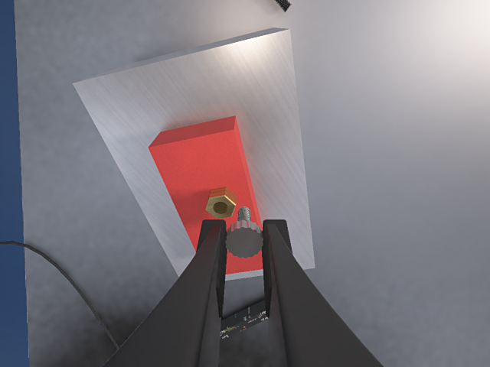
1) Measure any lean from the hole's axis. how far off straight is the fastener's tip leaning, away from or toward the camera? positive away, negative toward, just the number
+8°
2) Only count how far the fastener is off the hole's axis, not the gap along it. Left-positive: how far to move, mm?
11 mm
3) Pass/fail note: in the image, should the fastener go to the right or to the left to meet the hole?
To the left
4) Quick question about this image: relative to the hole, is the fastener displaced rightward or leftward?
It's displaced rightward.
